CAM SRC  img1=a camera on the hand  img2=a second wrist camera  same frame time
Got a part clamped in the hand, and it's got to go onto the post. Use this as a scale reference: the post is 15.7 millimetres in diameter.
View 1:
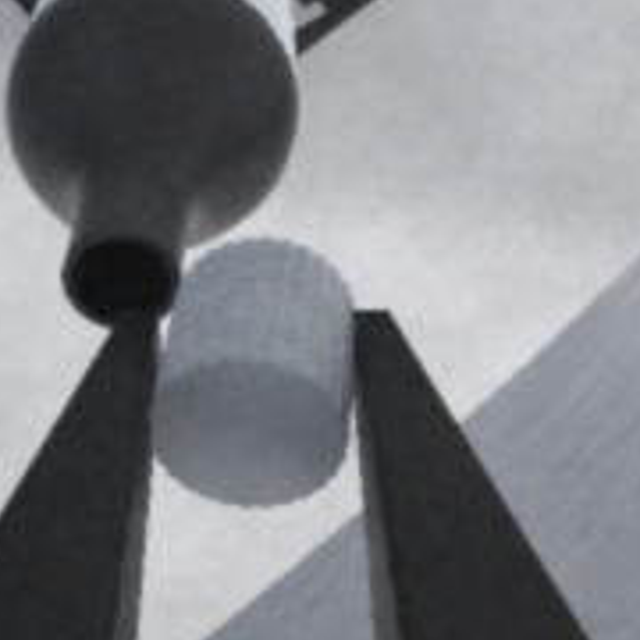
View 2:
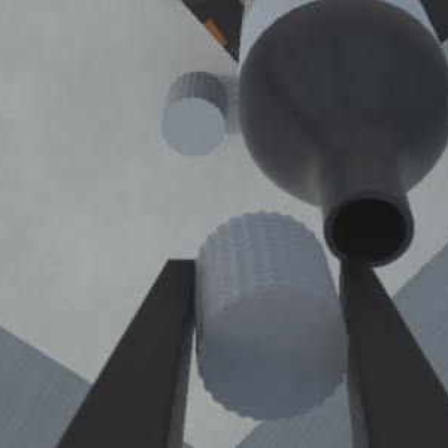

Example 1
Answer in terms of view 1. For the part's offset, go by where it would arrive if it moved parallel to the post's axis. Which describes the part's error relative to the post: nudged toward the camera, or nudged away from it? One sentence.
It's nudged toward the camera.

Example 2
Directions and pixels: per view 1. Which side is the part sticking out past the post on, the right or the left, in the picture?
right

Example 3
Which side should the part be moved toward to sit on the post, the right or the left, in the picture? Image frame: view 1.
left

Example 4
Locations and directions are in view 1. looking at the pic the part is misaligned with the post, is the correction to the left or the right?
to the left

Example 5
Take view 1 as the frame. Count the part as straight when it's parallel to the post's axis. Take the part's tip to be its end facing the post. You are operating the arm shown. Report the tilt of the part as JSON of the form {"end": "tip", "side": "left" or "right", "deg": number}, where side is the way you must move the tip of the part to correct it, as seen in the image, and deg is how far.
{"end": "tip", "side": "left", "deg": 5}

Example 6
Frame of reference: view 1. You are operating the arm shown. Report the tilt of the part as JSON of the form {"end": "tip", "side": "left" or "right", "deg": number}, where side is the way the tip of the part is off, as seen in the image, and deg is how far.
{"end": "tip", "side": "right", "deg": 5}

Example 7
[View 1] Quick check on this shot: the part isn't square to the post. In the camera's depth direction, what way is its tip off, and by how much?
Toward the camera, 4°
